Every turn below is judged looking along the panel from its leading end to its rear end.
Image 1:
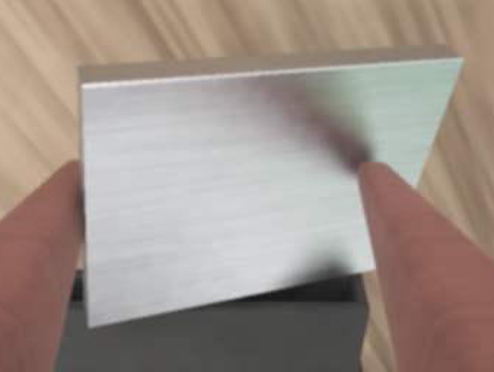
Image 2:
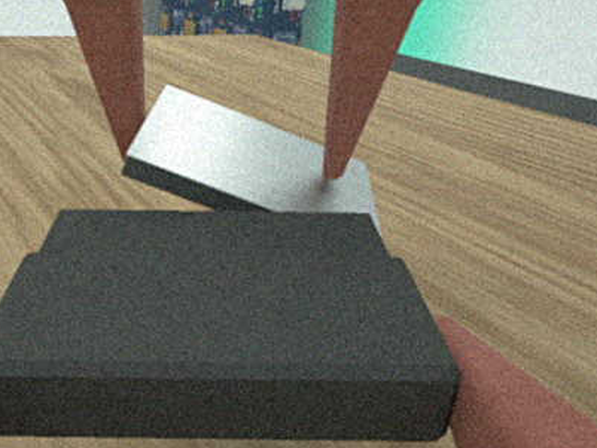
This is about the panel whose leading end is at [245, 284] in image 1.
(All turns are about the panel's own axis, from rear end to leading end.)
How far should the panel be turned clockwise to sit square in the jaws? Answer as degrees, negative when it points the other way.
-19
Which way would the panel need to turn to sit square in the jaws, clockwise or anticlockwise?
Anticlockwise
